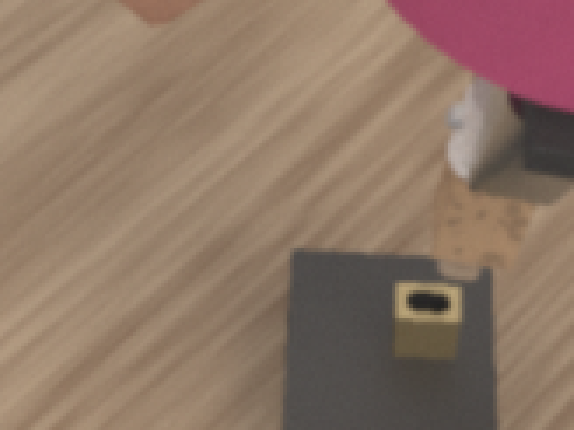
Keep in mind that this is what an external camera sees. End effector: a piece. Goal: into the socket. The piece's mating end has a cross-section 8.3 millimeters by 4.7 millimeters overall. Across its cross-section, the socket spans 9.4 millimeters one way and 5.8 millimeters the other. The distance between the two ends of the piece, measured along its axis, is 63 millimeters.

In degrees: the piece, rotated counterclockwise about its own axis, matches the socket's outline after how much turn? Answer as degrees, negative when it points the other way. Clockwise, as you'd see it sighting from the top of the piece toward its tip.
1
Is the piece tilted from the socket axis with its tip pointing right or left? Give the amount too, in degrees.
Left, 8°
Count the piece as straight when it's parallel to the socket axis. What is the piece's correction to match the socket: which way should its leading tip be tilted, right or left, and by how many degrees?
Right, 8 degrees
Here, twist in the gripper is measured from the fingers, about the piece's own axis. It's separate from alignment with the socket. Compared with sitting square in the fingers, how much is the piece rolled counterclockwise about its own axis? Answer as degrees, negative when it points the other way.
2
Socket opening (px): (428, 302)
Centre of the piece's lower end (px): (458, 270)
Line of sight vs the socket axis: 40°
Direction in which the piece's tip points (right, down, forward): [-0.19, 0.72, 0.66]
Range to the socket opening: 46.9 cm
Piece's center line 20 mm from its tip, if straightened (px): (468, 202)
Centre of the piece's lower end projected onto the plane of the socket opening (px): (453, 303)
